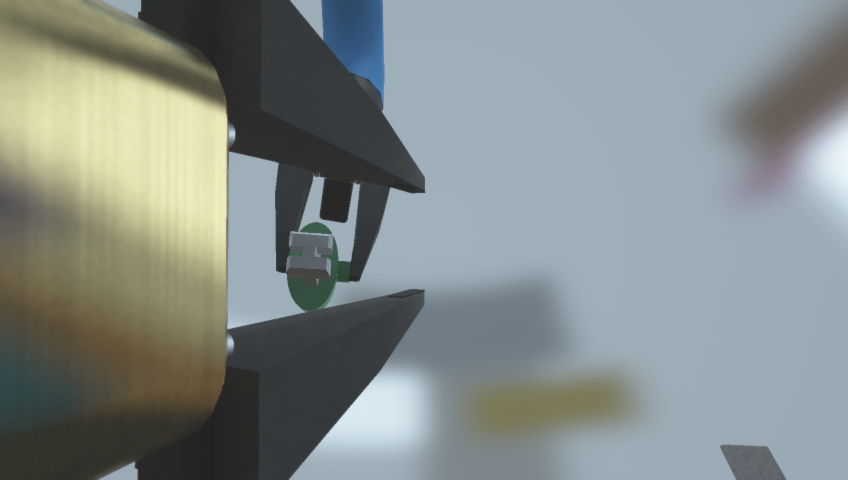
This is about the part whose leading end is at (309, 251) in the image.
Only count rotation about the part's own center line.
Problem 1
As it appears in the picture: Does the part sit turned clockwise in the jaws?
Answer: No
